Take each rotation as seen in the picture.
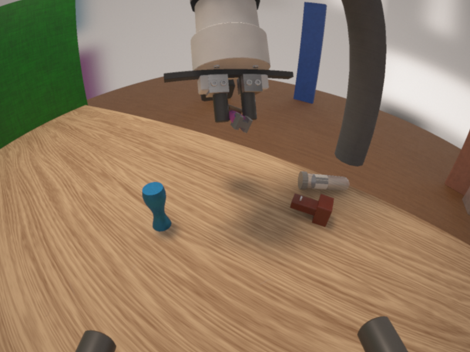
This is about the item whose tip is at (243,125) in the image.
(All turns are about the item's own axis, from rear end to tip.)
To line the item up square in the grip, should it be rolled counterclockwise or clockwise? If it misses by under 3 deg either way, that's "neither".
Counterclockwise
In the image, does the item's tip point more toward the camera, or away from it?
Toward
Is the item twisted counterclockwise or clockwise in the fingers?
Clockwise
